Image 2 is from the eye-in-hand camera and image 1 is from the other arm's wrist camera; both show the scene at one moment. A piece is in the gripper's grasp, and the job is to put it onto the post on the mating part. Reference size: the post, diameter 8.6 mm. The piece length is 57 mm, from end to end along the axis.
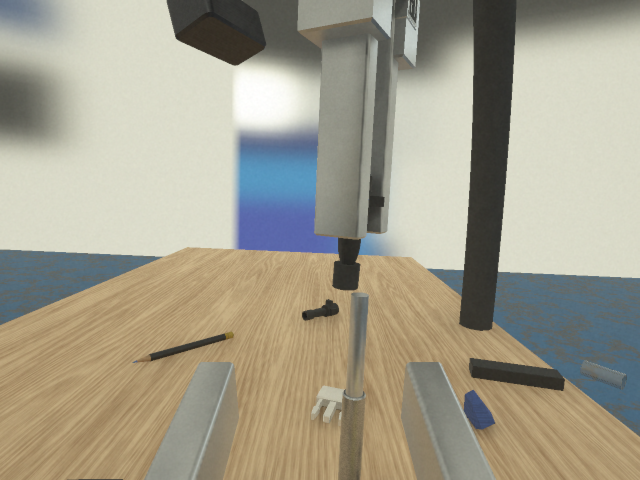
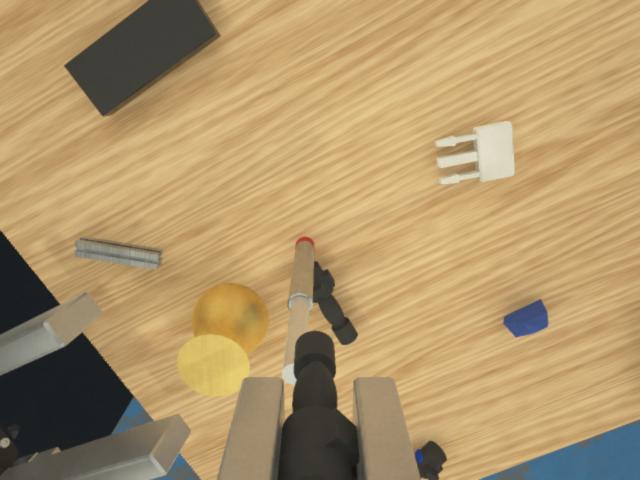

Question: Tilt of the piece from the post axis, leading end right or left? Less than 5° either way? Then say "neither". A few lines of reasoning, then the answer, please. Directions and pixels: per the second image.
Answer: Leading end at (314, 346)
30 mm back along its center line: (314, 412)
If it were straight, that would be at (313, 409)
The difference has a component of 1.2 px right
At about 3.66 px/mm, that's 1.2 / 3.66 = 0.3 mm
Its back end leans asin(0.3 / 30) = 1° that way, so its leading end points left
Answer: neither
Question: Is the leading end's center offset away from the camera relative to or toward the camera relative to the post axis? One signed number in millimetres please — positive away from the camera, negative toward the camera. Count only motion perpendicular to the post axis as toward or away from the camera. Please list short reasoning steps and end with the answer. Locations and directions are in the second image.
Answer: The second image: leading end at (314, 346), post at (294, 374)
The first image: leading end at (345, 287), post at (359, 294)
Let g be the gap along the axis, d the offset away from the second image's camera, and s the offset to the right in the second image
s ≈ 6.6 mm
In the second image it looks -9.3 mm out along the axis: 0.6 g + 0.8 d - 0.03 s = -9.3
In the first image it looks 3.3 mm out along the axis: 0.96 g - 0.11 d + 0.24 s = 3.3
Solving: g = 0.4 mm, d = -11.7 mm
Answer: -11.7
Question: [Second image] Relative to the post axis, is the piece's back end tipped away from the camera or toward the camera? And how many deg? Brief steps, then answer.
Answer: If it were straight, the piece would be seen about 33° from end-on
It's seen about 35° from end-on
Its back end leans 35 - 33 = 2° away from the camera, so its leading end points toward the camera
Answer: away, 2°
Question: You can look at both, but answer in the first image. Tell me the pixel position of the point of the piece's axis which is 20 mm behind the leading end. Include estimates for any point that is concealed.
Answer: (348, 248)
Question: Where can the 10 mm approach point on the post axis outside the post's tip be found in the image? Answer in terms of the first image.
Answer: (361, 274)
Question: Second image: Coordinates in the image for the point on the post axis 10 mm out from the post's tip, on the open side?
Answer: (292, 393)
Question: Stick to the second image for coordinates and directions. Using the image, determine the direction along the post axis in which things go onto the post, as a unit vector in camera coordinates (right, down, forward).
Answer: [0.00, -0.33, 0.94]
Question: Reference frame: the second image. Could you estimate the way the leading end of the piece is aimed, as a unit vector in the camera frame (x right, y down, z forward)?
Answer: [-0.01, -0.36, 0.93]
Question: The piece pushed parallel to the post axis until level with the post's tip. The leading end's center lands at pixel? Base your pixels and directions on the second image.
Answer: (314, 346)
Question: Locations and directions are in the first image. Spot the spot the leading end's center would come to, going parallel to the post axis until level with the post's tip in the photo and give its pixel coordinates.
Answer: (345, 287)
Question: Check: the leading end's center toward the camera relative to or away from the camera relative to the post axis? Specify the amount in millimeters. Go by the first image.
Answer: away, 11.0 mm
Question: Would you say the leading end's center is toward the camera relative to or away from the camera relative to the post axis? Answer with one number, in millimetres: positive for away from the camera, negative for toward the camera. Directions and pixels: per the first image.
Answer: +11.0
